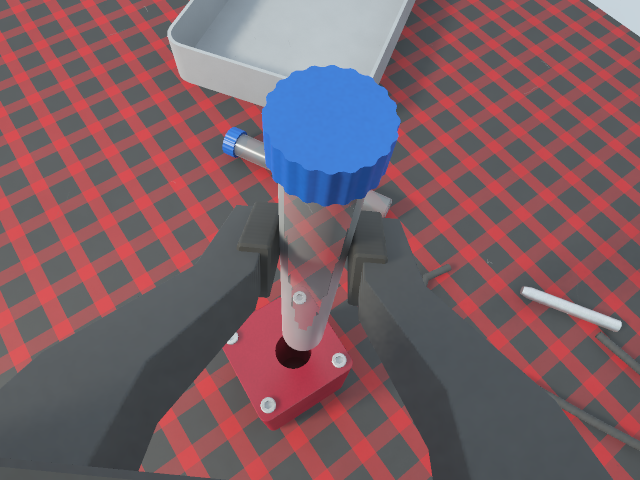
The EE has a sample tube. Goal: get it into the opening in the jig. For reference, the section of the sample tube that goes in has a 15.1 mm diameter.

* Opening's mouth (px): [293, 350]
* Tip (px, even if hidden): [302, 330]
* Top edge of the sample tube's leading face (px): [303, 312]
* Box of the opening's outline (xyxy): [275, 332, 311, 368]
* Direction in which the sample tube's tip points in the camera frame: [-0.06, 0.43, 0.90]
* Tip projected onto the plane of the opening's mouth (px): [302, 352]
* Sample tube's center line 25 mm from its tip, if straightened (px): [303, 310]
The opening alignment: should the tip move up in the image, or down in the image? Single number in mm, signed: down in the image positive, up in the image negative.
-1
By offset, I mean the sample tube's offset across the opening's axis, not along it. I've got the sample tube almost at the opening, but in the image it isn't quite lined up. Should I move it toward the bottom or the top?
top
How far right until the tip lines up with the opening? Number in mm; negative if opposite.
-4
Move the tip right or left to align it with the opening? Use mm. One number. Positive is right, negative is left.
-4
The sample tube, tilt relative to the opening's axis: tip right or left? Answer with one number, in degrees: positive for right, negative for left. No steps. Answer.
-2
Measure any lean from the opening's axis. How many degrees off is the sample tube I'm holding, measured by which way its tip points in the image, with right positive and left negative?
-2°
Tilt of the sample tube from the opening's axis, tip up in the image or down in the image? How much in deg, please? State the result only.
1° up
